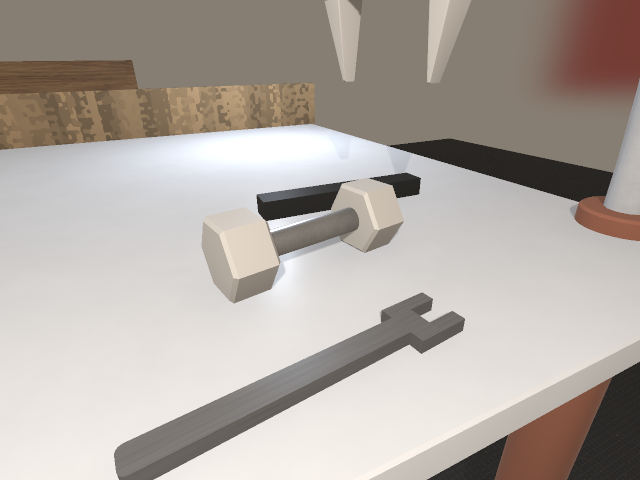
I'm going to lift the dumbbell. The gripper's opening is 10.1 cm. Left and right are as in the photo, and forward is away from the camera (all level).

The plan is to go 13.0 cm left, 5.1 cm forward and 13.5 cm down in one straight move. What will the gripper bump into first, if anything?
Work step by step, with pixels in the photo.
Path of the gripper's tip: [386, 82] to [263, 206]
Height above the table: 15.4 cm to 1.9 cm
Nothing is in the way.
Answer: Nothing
